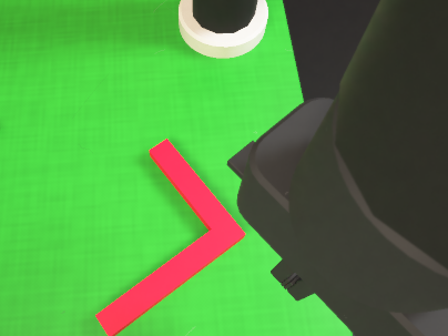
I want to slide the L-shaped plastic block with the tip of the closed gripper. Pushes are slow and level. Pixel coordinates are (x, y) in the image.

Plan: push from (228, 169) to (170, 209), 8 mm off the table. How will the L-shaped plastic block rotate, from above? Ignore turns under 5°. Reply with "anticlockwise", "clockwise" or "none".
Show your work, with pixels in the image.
In the image, it goes mostly left.
The center of mass is at (179, 236).
The push's line passes above the center of mass.
Pushing left, above the center of mass, turns it counterclockwise.
Answer: anticlockwise
